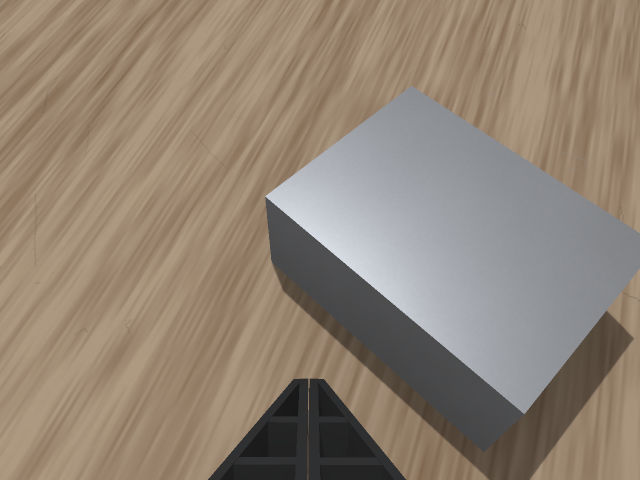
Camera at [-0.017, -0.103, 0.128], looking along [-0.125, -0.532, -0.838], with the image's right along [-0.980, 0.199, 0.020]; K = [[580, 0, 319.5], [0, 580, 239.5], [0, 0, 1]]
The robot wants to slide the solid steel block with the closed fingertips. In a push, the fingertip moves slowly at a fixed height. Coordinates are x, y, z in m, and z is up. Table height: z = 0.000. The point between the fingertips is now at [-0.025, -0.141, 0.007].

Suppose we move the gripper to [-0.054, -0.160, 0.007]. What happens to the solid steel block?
It slides along with almost no turn.

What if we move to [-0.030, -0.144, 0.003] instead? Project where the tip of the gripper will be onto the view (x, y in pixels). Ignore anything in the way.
[332, 386]
